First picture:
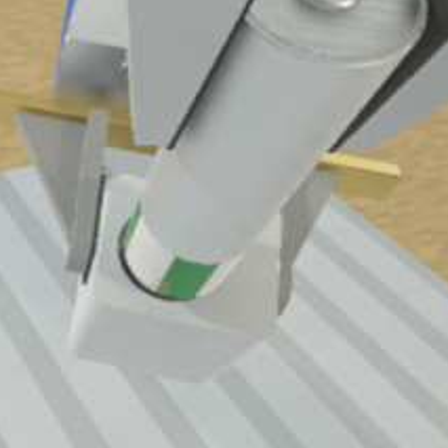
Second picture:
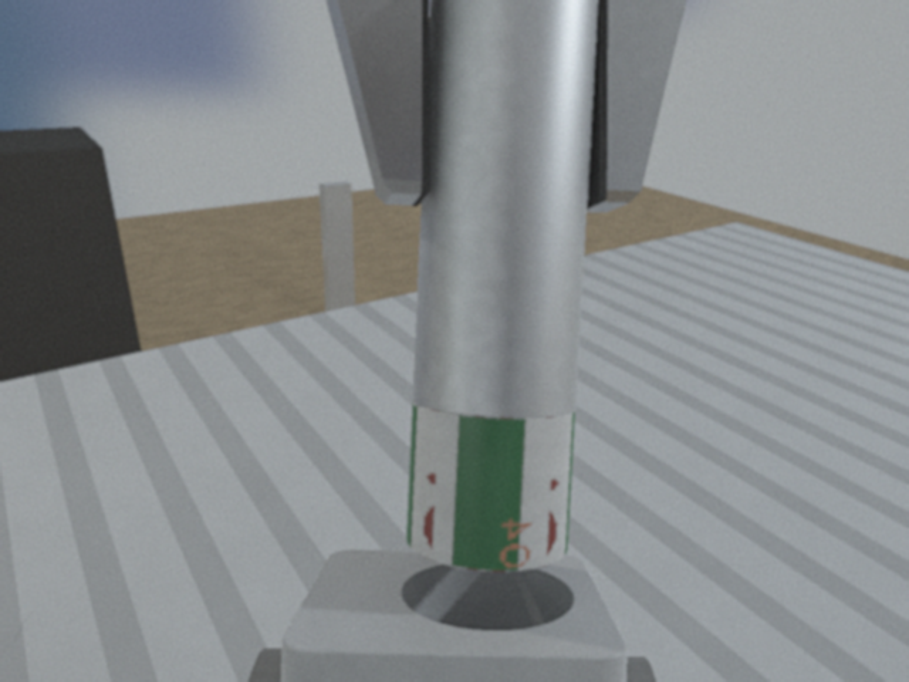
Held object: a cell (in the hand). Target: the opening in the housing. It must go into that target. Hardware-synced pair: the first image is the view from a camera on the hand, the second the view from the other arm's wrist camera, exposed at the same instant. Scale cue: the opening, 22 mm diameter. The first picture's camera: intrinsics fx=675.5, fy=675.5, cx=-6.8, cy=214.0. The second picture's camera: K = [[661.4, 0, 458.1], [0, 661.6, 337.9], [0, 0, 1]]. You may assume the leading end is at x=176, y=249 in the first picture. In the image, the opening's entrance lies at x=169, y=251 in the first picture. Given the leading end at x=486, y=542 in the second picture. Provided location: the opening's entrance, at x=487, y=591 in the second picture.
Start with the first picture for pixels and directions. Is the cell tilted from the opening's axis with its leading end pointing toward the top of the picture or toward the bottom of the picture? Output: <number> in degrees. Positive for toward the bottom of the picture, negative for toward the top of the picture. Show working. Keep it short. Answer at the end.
Leading end at x=176, y=249
50 mm back along its center line: x=263, y=99
If it were straight, that would be at x=273, y=104
The difference has a component of 5.2 px toward the top of the picture
At about 6.34 px/mm, that's 5.2 / 6.34 = 0.8 mm
Its back end leans asin(0.8 / 50) = 1° that way, so its leading end points toward the bottom of the picture
=> 1
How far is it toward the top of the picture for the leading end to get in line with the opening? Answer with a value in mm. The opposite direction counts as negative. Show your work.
Leading end at x=176, y=249, opening at x=169, y=251
Gap along the axis ≈ 5.6 mm
Pushed straight in, it lands at x=169, y=260
Its miss has a component of 8.4 px toward the bottom of the picture
Scale that way ≈ 4.49 px/mm
Offset = 8.4 / 4.49 = 1.9 mm
=> 1.9
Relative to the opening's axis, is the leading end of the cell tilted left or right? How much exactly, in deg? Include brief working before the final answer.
Leading end at x=176, y=249
50 mm back along its center line: x=263, y=99
If it were straight, that would be at x=273, y=104
The difference has a component of 8.8 px left
At about 7.45 px/mm, that's 8.8 / 7.45 = 1.2 mm
Its back end leans asin(1.2 / 50) = 1° that way, so its leading end points right
=> Right, 1 deg
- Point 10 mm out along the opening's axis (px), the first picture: x=182, y=232
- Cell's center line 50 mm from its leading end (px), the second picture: x=505, y=155
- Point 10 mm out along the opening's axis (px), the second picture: x=488, y=513
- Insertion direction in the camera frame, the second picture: [-0.02, 1.00, 0.02]
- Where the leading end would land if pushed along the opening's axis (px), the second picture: x=485, y=585
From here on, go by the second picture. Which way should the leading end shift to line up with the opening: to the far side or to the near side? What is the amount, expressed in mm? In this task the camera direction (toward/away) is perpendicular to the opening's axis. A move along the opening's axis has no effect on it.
Near side, 1.9 mm
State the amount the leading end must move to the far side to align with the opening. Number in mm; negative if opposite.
-1.9
